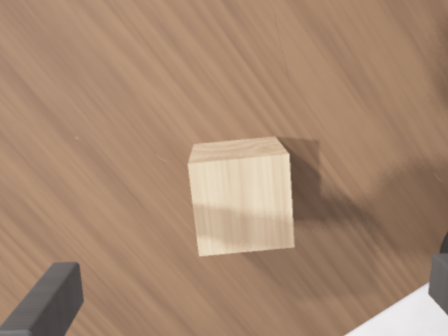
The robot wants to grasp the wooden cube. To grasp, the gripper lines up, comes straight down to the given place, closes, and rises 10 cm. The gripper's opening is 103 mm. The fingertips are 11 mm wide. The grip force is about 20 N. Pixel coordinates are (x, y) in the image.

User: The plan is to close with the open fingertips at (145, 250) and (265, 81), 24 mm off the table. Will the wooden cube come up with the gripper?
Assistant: No.
